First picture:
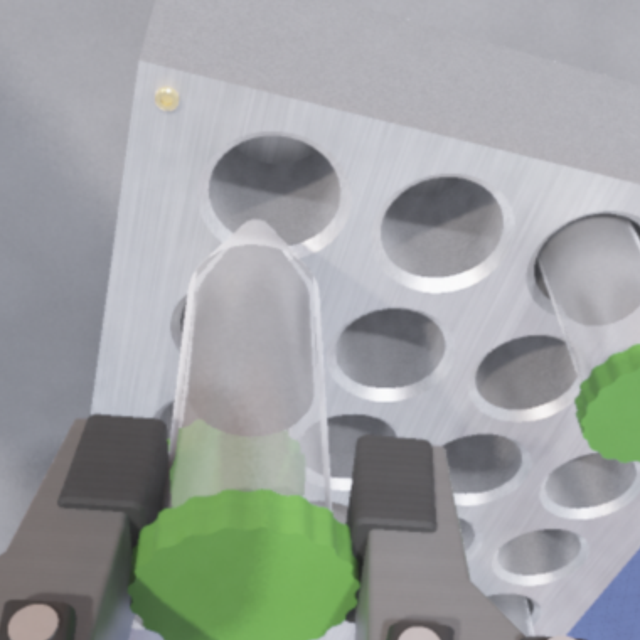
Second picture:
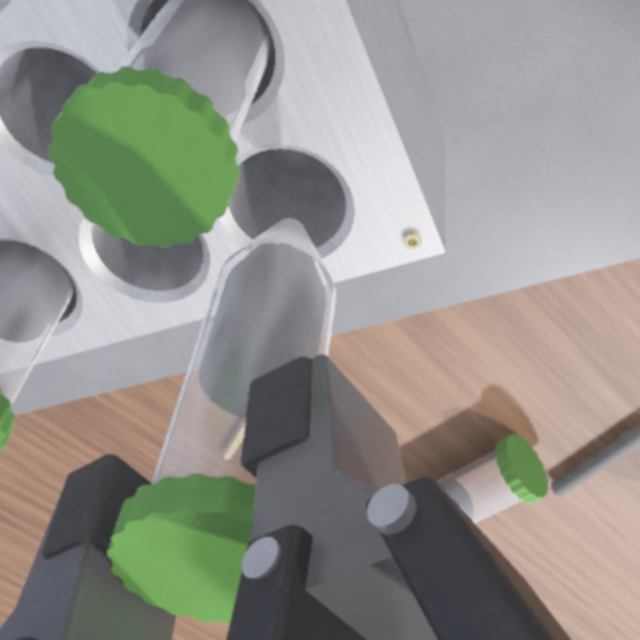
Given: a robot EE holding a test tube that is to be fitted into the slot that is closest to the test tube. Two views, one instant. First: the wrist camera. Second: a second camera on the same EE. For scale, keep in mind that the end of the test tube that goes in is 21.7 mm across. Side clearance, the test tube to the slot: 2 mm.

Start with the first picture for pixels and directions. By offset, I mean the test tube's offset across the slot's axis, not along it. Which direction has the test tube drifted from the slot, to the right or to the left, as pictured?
It has drifted to the left.
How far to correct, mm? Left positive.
-3.4 mm
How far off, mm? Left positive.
3.4 mm
